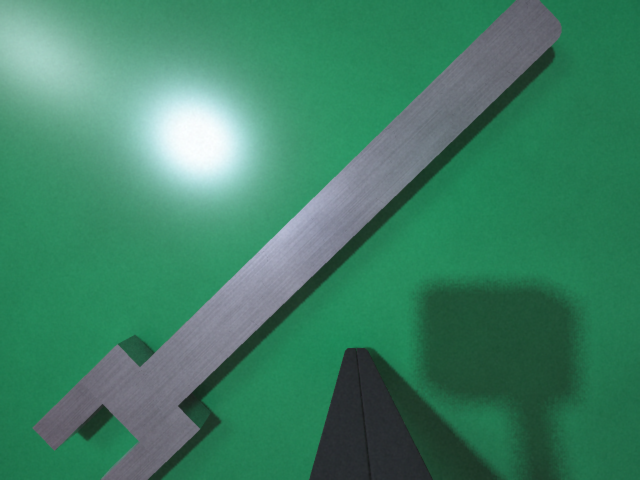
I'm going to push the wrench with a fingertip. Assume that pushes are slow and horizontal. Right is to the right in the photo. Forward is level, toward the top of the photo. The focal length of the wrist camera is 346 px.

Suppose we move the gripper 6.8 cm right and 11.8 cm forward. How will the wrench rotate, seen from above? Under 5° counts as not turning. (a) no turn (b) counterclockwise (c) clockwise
a
